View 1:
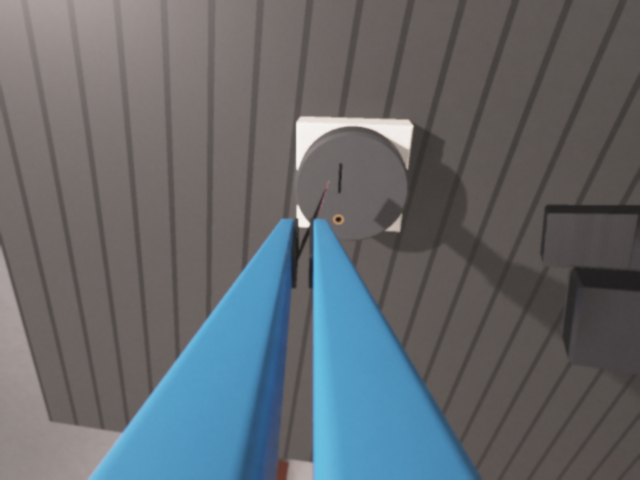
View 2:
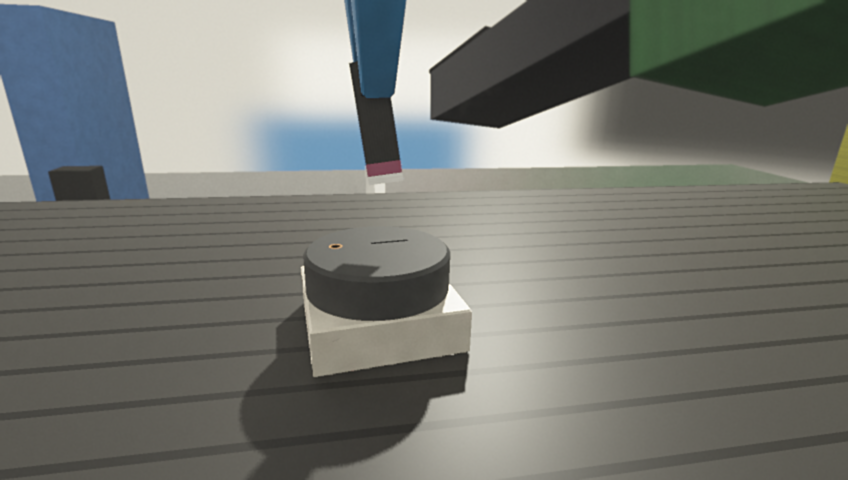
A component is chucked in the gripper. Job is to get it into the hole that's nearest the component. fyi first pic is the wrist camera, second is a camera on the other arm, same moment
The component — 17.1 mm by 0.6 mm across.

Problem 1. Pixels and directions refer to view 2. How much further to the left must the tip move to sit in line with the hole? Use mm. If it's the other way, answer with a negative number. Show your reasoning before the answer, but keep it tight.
Tip at [386, 182], hole at [389, 241]
Gap along the axis ≈ 27.9 mm
Pushed straight in, it lands at [386, 236]
Its miss has a component of 2.5 px to the left
Scale that way ≈ 2.0 px/mm
Offset = 2.5 / 2.0 = 1.2 mm
=> -1.2

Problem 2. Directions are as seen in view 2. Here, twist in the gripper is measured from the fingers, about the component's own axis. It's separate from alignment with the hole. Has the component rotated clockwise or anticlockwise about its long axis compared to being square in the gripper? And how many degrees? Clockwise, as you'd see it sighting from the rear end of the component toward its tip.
clockwise, 14°

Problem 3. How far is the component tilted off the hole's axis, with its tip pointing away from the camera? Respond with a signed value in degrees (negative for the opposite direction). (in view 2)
-6

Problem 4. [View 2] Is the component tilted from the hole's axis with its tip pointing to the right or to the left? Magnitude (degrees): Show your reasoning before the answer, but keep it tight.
Tip at [386, 182]
30 mm back along its center line: [376, 120]
If it were straight, that would be at [385, 119]
The difference has a component of 9.2 px to the left
At about 2.14 px/mm, that's 9.2 / 2.14 = 4.3 mm
Its rear end leans asin(4.3 / 30) = 8° that way, so its tip points to the right
=> right, 8°

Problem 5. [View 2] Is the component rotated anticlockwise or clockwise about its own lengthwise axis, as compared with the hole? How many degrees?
clockwise, 15°

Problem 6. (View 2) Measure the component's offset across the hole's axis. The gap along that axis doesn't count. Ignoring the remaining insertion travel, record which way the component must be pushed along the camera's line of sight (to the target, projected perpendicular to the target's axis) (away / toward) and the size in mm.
Toward, 7.4 mm

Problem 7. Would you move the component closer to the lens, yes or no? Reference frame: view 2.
Yes
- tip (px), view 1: [324, 194]
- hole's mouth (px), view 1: [340, 178]
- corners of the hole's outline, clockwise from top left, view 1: [339, 163], [342, 163], [341, 193], [338, 193]
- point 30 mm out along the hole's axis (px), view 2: [388, 182]
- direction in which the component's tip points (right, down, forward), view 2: [0.13, 0.96, 0.25]
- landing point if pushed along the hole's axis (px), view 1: [327, 177]
